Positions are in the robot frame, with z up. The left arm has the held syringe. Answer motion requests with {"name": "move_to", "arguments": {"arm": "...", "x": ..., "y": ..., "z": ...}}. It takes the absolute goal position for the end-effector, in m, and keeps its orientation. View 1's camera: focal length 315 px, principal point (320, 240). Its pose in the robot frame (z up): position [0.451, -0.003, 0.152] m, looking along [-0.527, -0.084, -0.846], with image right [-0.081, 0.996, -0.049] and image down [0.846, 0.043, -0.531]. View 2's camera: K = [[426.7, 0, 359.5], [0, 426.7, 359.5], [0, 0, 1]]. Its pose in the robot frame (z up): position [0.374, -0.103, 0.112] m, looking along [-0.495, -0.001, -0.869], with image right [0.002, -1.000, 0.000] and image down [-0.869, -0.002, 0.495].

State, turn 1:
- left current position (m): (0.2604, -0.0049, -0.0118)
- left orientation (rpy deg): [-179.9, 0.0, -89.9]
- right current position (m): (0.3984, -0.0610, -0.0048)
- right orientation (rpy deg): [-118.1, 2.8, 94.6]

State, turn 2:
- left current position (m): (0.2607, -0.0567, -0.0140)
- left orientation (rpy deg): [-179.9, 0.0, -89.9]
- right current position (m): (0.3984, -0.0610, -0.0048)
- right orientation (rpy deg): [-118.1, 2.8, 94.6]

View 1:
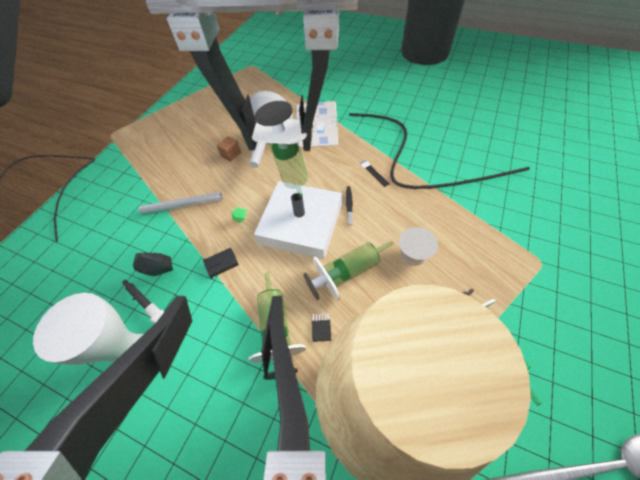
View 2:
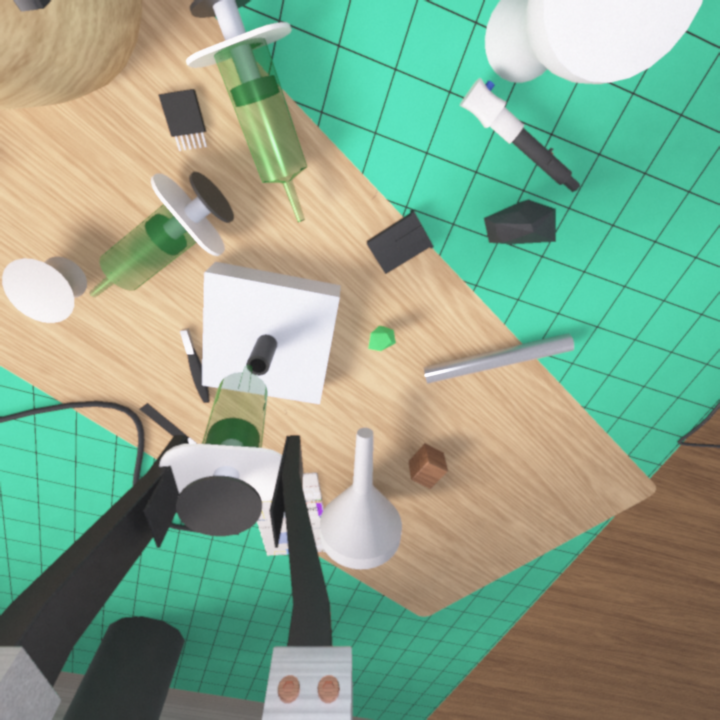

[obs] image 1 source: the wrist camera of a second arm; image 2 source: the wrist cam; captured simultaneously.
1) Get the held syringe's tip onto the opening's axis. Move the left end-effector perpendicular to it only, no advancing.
{"name": "move_to", "arguments": {"arm": "left", "x": 0.2604, "y": -0.0611, "z": -0.0140}}

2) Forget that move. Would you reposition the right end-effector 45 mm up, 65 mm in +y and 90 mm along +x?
{"name": "move_to", "arguments": {"arm": "right", "x": 0.4884, "y": 0.0040, "z": 0.0402}}
